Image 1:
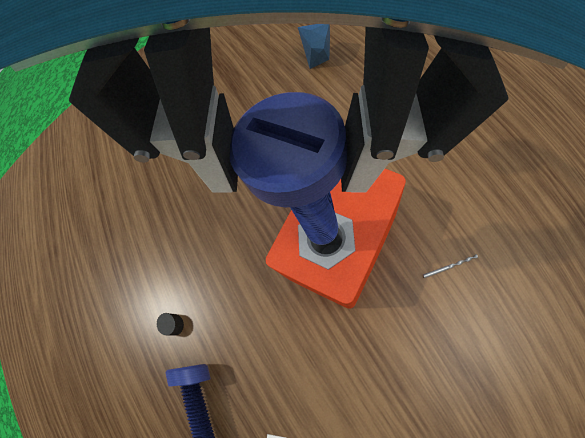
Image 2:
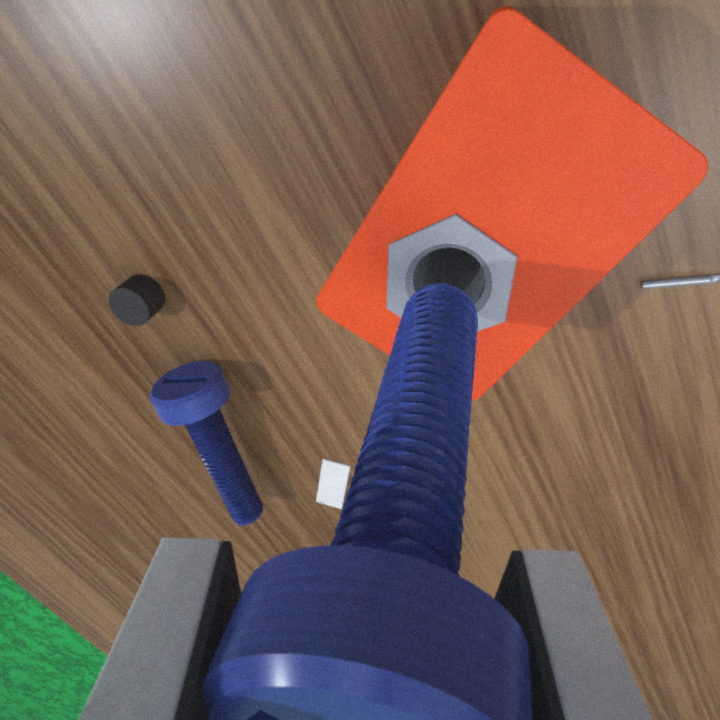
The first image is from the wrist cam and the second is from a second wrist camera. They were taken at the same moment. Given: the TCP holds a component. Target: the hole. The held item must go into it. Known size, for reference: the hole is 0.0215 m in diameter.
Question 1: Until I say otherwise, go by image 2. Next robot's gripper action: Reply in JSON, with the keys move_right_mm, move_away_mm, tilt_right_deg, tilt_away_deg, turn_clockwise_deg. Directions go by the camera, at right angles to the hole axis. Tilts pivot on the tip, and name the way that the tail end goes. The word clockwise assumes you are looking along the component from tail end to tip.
{"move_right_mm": 0.4, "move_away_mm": 0.0, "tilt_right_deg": 0, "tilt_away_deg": 0, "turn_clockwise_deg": 0}
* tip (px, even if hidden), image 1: [322, 229]
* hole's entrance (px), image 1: [326, 237]
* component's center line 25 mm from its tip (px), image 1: [316, 215]
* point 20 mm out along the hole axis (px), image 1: [322, 228]
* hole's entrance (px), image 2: [448, 284]
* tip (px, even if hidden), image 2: [440, 315]
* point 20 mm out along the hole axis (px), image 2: [441, 318]
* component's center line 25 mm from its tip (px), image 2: [430, 369]
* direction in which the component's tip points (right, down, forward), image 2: [0.21, -0.56, 0.81]
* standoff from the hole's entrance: 18.6 mm
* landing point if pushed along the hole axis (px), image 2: [446, 284]
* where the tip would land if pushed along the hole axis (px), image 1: [325, 237]

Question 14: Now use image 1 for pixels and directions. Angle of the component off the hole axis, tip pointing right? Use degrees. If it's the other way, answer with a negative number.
0
